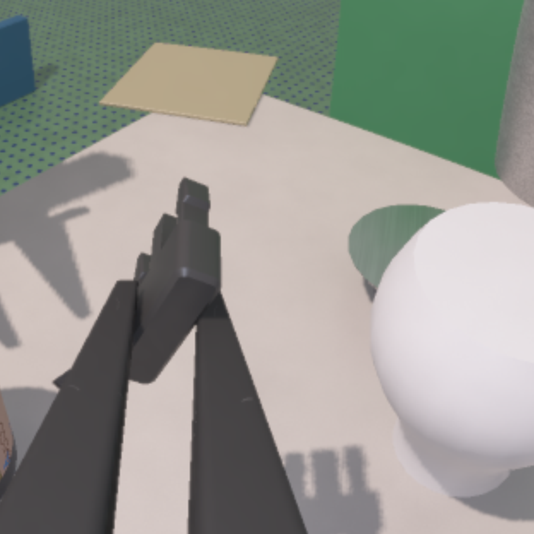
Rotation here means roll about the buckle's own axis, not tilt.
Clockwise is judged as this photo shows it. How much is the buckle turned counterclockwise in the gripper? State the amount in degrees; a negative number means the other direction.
-21

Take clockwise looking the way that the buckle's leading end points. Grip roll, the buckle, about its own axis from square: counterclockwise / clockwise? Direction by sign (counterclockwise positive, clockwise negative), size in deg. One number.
-21
